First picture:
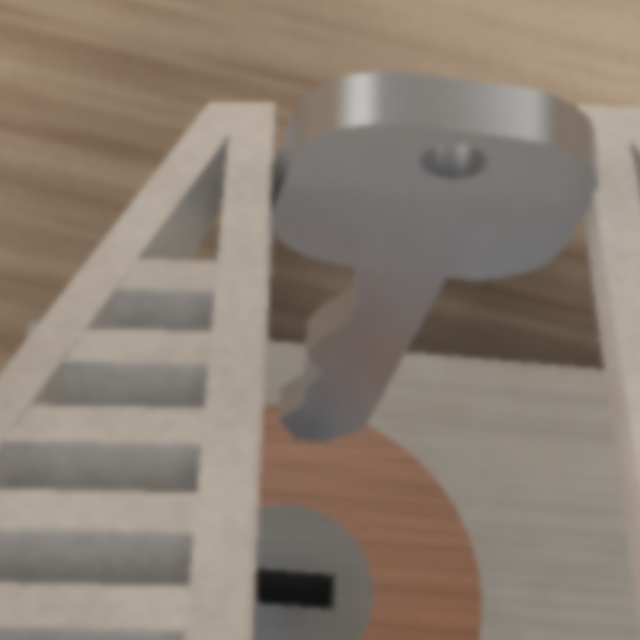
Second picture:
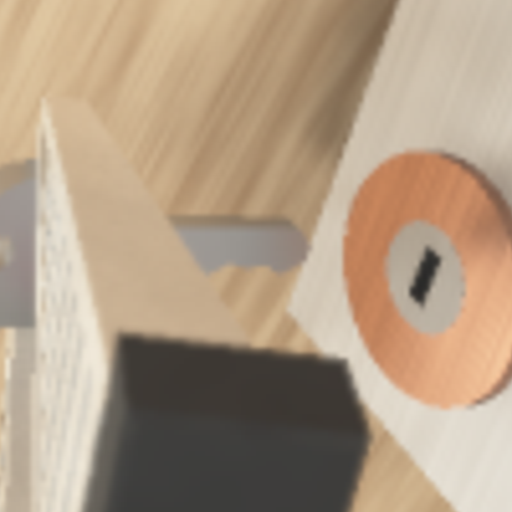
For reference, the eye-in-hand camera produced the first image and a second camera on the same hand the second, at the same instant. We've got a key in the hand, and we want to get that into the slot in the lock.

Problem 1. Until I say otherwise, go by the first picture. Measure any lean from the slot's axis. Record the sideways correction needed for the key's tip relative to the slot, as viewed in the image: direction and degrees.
Right, 7°
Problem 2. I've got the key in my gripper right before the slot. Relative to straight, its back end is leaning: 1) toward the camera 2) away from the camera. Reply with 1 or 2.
1
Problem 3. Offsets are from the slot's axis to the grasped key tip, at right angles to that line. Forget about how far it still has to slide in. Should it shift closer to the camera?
Yes
